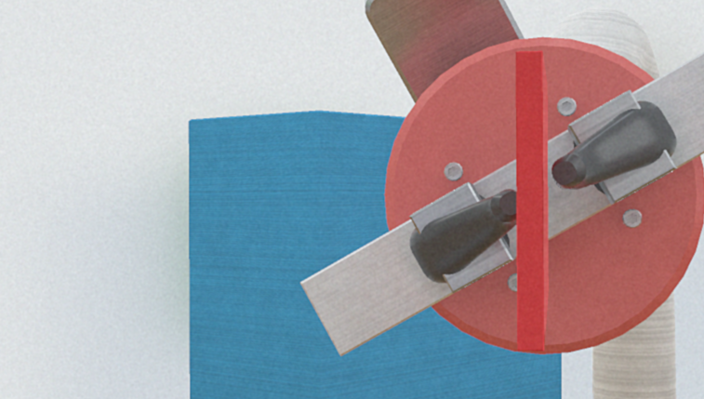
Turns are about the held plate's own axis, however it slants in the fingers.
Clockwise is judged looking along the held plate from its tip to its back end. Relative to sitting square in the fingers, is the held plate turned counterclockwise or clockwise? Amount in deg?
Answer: 29° clockwise
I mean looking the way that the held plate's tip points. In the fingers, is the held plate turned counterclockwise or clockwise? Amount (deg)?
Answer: 29° counterclockwise
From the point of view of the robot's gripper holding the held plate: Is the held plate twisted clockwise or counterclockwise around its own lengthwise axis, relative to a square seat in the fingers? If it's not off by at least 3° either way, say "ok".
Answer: counterclockwise
